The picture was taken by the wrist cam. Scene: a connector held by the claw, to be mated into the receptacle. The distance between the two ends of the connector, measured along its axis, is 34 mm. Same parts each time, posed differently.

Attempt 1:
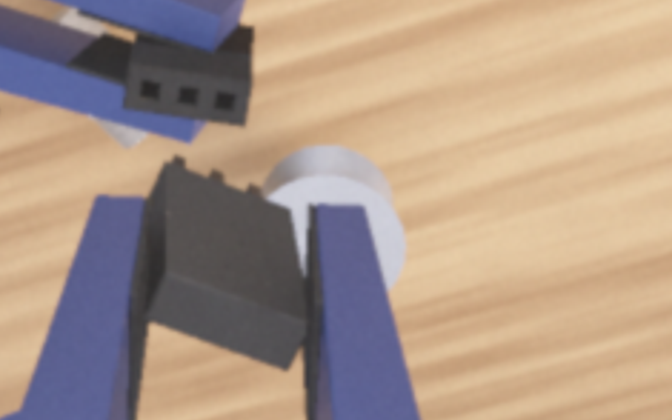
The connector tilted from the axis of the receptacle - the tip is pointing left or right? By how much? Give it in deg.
left, 3.8°

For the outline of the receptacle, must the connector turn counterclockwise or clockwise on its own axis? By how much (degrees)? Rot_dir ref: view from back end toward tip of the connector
counterclockwise, 15.3°

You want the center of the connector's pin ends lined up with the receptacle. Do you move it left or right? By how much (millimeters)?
left, 4.5 mm

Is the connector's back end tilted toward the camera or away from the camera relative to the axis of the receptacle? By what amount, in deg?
0.0°

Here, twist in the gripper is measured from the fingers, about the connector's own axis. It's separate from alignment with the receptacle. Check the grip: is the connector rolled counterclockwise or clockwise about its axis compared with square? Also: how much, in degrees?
clockwise, 22.1°

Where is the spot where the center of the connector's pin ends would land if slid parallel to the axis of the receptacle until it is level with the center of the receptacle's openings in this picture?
[219, 118]

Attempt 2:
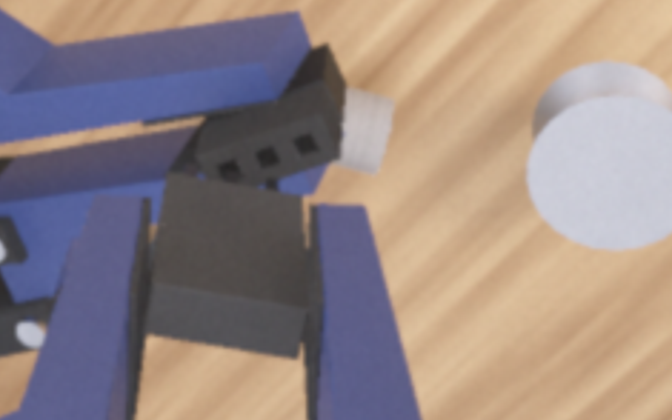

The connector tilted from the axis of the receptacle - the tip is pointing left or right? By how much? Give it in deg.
left, 4.6°

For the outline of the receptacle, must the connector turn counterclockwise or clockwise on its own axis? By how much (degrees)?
counterclockwise, 34.0°

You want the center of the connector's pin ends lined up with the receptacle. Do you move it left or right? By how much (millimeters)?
right, 3.9 mm

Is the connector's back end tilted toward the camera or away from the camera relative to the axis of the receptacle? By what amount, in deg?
toward, 3.5°

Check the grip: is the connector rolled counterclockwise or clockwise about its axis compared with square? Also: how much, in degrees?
clockwise, 8.4°

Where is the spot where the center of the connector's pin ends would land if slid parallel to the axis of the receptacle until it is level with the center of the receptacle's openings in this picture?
[232, 171]
